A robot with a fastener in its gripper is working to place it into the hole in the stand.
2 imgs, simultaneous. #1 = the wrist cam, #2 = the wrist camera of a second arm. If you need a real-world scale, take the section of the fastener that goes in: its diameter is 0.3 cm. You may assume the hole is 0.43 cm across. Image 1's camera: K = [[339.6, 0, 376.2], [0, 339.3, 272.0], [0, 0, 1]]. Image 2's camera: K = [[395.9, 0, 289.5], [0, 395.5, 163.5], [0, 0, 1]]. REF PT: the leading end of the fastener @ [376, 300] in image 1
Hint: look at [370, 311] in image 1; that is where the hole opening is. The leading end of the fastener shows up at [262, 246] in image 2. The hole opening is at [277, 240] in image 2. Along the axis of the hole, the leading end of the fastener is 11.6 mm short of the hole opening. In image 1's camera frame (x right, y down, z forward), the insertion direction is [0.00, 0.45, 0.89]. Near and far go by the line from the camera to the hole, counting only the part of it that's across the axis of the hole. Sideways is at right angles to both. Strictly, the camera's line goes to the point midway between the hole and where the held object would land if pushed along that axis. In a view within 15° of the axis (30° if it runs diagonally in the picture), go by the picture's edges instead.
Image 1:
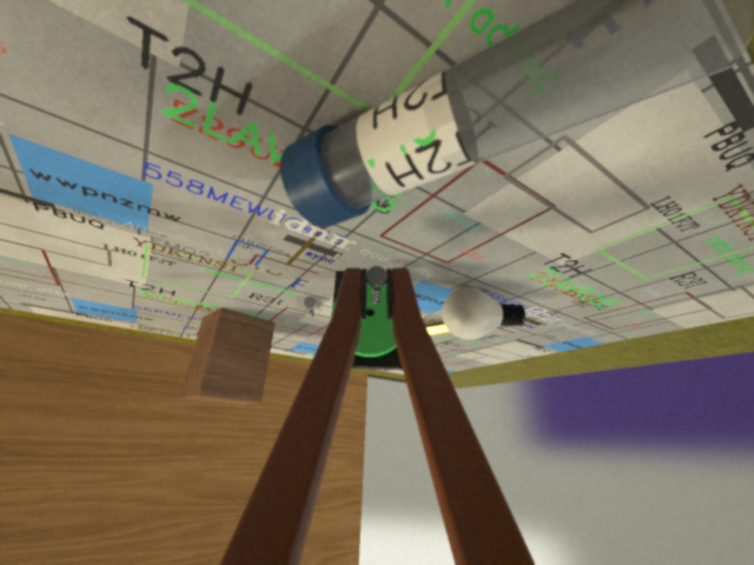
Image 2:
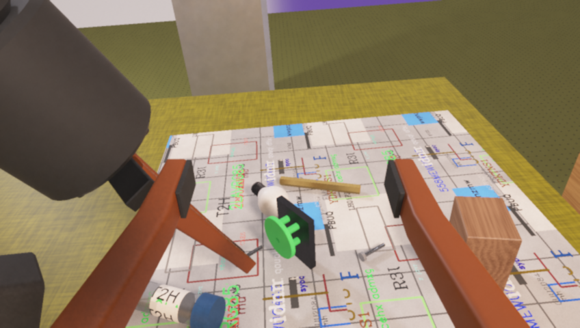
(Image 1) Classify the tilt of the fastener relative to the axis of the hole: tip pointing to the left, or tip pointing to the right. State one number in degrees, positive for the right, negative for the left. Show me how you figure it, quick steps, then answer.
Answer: Tip at [376, 300]
20 mm back along its center line: [376, 278]
If it were straight, that would be at [376, 278]
The difference has a component of 0.0 px to the left
At about 2.93 px/mm, that's 0.0 / 2.93 = 0.0 mm
Its back end leans asin(0.0 / 20) = 0° that way
Answer: 0
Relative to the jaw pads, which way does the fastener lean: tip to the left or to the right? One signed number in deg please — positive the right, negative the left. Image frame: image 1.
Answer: 0
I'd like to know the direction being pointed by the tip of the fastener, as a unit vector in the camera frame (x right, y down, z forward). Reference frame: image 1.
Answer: [0.00, 0.45, 0.89]
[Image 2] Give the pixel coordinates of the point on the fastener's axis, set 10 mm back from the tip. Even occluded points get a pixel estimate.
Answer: [250, 253]
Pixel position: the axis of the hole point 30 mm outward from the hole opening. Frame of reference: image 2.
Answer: [242, 261]
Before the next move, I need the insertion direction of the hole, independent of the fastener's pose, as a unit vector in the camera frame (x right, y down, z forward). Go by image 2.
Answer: [0.78, -0.39, 0.48]
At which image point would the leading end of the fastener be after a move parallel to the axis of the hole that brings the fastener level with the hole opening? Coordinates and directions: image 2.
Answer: [275, 238]
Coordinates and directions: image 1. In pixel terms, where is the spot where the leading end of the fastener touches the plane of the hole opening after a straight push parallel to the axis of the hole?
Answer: [376, 311]
